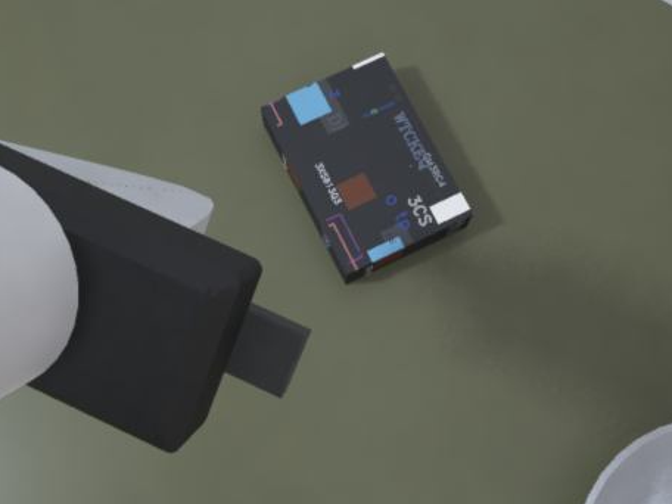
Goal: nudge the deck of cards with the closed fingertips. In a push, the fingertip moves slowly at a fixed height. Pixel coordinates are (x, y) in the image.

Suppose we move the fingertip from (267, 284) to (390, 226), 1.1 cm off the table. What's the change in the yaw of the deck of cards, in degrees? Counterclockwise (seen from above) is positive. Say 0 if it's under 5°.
29

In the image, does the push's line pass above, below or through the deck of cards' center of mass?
Below it

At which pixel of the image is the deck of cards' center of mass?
(364, 168)

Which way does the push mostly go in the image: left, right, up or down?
right
